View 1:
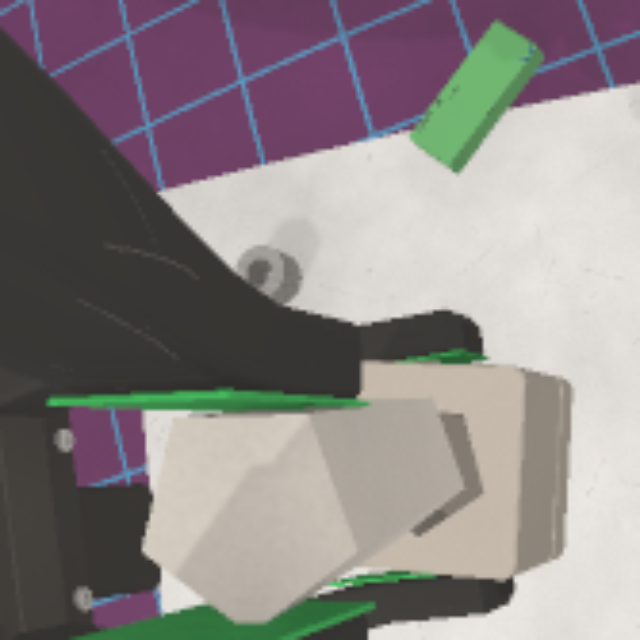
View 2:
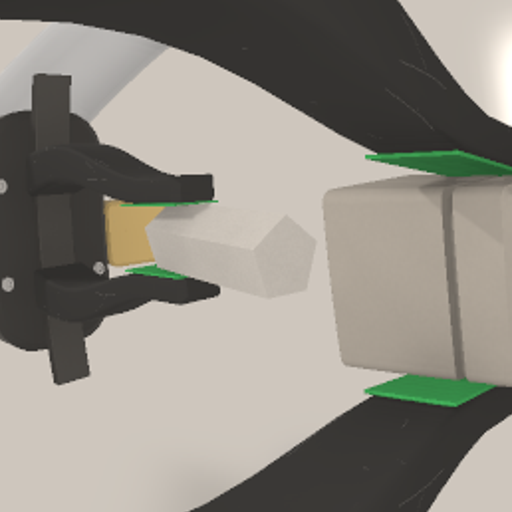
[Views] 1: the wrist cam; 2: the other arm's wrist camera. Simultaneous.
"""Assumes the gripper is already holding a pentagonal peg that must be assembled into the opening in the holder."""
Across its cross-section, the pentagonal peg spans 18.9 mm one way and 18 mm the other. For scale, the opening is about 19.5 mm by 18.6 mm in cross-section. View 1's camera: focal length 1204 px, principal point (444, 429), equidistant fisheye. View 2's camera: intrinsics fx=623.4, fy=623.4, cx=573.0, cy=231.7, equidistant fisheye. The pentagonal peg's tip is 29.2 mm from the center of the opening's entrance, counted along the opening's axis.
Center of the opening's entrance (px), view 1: (421, 468)
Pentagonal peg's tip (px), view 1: (388, 464)
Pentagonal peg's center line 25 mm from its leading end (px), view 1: (333, 483)
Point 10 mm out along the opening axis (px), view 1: (398, 469)
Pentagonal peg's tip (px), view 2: (286, 259)
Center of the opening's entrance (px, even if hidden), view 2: (377, 264)
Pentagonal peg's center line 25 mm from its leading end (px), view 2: (224, 246)
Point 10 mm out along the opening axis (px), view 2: (336, 262)
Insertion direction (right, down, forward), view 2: [0.96, 0.01, -0.28]
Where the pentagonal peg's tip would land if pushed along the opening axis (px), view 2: (394, 264)
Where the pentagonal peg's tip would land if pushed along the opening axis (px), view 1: (459, 461)
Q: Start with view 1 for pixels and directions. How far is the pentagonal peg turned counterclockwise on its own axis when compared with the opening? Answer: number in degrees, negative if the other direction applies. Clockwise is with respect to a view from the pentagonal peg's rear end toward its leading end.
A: 4
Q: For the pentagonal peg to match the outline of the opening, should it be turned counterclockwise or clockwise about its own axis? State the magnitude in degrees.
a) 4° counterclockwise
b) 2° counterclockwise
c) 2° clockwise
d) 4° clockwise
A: d
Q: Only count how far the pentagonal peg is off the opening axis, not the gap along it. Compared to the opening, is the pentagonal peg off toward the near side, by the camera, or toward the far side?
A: Toward the near side, 5.9 mm.
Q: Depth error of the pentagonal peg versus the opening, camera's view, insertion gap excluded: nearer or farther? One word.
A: nearer
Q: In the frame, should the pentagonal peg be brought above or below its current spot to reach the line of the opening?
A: Below
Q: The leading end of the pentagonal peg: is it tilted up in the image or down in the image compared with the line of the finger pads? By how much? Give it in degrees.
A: 3° up
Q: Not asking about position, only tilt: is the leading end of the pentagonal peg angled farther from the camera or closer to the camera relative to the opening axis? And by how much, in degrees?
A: 7° farther
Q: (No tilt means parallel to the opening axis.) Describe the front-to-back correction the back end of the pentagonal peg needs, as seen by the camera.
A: Leaning away from the camera
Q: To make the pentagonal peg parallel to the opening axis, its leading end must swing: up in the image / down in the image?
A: Down
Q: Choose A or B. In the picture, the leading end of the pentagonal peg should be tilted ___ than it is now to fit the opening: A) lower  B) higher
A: A
